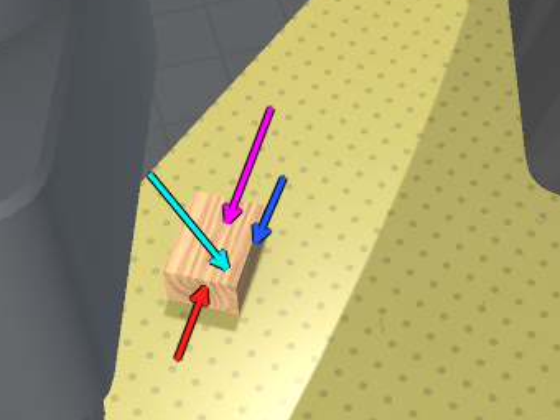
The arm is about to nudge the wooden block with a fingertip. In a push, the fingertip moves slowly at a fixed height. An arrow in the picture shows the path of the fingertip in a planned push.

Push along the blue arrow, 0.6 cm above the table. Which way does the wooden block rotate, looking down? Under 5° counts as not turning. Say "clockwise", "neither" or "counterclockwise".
clockwise
